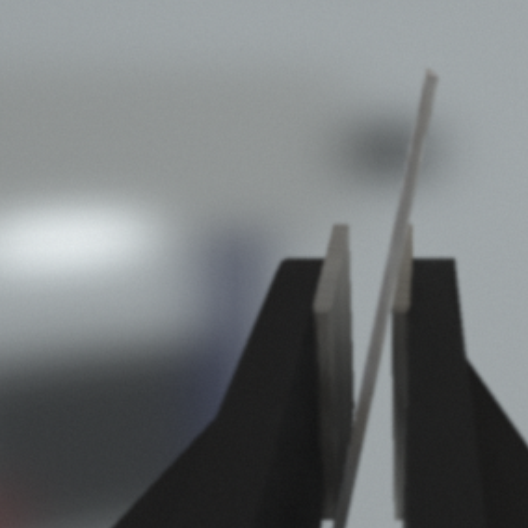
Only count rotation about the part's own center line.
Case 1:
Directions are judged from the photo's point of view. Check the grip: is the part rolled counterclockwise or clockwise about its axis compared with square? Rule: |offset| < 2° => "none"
clockwise
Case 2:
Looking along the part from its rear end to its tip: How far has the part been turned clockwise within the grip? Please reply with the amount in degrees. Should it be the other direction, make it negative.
12
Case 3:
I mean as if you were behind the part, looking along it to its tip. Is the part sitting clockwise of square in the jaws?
yes
